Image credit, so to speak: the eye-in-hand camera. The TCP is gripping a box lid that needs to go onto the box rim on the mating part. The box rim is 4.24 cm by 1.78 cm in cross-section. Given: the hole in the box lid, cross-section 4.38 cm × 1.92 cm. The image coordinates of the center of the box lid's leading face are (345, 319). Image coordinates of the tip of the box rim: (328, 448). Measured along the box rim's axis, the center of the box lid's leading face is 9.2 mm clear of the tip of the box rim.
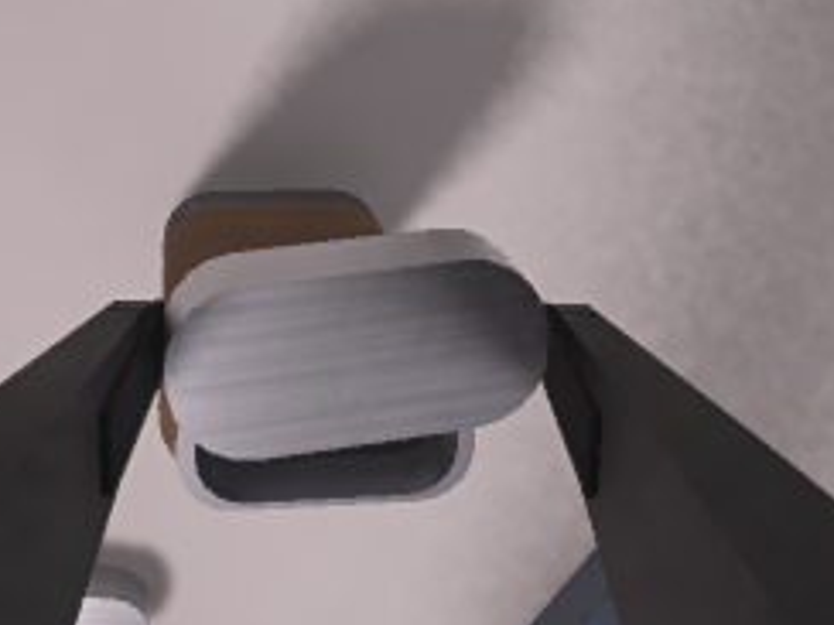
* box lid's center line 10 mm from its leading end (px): (355, 345)
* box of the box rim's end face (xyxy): [175, 386, 474, 510]
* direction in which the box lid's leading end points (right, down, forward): [-0.19, -0.29, 0.94]
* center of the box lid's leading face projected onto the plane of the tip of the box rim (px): (337, 299)
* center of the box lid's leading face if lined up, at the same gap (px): (335, 475)

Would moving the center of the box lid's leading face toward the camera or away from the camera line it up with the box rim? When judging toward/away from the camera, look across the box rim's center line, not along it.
away

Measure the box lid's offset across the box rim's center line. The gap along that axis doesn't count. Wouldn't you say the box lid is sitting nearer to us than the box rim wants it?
Yes

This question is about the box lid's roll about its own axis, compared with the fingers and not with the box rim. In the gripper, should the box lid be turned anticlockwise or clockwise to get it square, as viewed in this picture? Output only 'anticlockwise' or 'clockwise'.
clockwise

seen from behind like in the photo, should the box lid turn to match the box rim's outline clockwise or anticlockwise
clockwise

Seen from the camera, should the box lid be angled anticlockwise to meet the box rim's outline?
No
